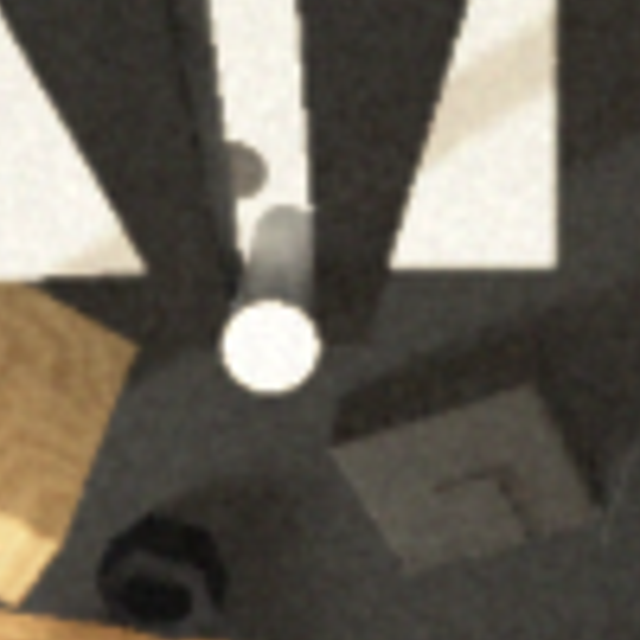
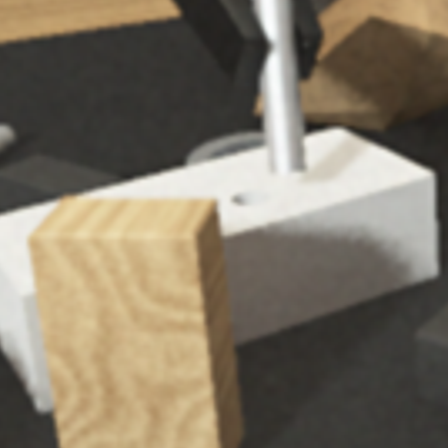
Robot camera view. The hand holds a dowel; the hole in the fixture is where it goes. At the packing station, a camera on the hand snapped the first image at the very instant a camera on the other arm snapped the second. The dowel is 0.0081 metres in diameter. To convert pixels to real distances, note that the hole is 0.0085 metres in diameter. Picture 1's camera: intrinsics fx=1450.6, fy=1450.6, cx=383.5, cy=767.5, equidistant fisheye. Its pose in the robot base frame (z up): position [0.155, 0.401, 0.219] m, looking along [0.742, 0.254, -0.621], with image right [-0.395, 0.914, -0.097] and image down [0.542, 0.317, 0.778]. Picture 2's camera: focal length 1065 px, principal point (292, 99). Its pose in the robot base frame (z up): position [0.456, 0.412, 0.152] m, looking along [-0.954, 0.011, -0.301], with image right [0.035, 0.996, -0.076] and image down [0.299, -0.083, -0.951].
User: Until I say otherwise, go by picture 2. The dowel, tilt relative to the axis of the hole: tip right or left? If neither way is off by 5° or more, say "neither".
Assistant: neither

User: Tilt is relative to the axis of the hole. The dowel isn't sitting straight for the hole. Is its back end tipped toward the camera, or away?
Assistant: Away

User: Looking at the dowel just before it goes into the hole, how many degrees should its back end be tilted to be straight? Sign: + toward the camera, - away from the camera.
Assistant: +19°

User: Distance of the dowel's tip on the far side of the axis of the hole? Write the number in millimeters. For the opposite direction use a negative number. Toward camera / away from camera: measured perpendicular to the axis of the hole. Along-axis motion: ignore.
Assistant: -2.6

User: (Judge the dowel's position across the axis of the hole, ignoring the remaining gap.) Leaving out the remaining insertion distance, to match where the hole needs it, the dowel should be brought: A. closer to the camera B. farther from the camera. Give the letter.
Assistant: B

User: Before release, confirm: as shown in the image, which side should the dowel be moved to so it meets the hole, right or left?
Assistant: Left

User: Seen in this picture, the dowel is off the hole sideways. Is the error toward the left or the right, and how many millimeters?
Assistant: Toward the right, 8.5 mm
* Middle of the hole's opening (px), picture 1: (234, 171)
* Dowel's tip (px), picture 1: (285, 236)
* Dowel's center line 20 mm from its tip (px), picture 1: (280, 277)
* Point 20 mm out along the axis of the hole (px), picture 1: (202, 255)
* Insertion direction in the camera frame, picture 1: [0.10, -0.78, 0.62]
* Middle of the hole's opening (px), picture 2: (250, 198)
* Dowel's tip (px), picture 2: (288, 172)
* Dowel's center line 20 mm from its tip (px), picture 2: (279, 79)
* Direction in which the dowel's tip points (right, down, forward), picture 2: [0.09, 1.00, -0.03]
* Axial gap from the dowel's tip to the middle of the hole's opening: 6.0 mm
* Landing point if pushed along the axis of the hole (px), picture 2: (290, 199)
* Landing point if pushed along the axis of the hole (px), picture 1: (293, 212)
